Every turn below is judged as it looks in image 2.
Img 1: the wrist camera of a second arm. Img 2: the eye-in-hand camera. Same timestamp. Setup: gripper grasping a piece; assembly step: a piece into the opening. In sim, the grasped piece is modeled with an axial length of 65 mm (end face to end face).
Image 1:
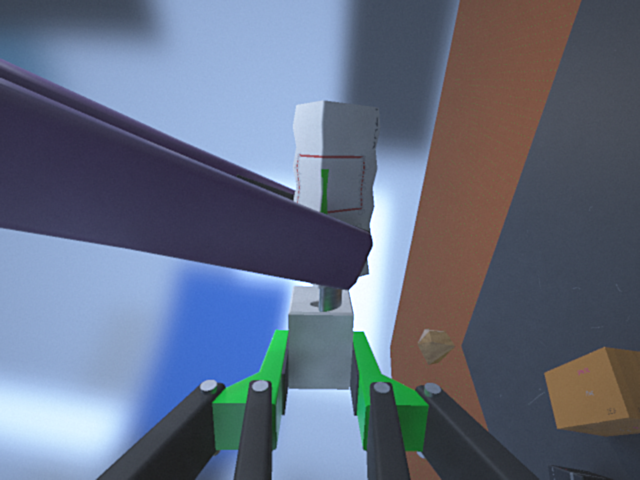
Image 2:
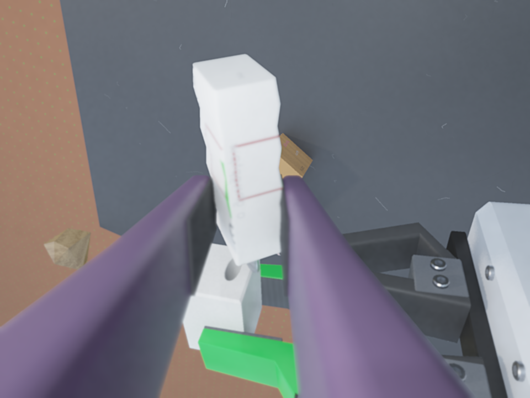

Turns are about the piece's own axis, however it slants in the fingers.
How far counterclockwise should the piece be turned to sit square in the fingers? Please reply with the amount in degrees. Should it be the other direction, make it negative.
-22
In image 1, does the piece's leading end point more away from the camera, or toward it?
away
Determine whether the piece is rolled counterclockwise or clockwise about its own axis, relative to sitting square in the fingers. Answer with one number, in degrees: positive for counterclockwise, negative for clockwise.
+22
